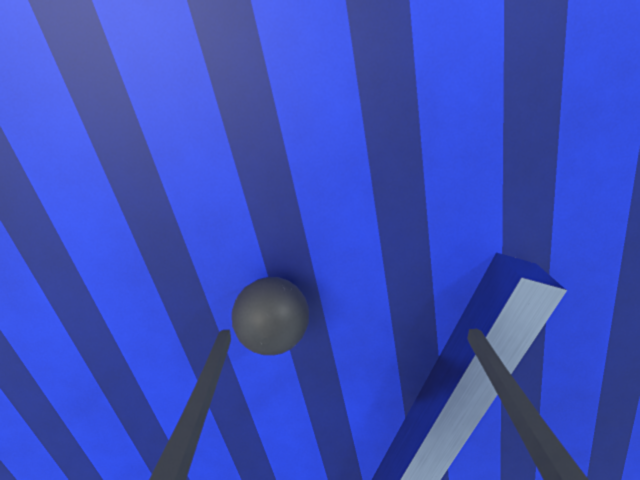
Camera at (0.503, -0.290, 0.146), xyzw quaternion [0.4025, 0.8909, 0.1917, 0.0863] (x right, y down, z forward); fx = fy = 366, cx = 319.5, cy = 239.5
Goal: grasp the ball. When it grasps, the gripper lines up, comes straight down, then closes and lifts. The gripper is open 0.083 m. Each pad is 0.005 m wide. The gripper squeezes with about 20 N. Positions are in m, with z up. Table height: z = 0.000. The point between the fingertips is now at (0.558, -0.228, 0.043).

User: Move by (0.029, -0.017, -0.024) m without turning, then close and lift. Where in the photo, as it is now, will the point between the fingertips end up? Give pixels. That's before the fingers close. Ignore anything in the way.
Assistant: (269, 316)

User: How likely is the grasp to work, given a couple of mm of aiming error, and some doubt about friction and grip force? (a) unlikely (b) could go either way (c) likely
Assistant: c

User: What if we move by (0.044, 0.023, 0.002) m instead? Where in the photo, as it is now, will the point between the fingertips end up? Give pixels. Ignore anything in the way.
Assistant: (316, 433)

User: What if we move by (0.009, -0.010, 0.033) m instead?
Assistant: (310, 413)

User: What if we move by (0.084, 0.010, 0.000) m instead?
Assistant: (231, 464)

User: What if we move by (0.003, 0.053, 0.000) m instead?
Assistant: (442, 410)
